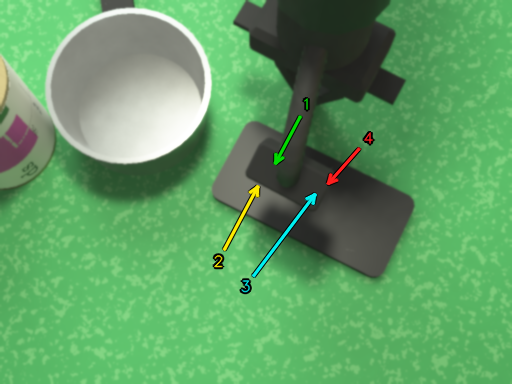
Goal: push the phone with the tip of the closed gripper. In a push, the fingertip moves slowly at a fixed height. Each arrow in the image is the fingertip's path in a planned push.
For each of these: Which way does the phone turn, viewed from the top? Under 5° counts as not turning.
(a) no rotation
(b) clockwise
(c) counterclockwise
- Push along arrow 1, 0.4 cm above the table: c
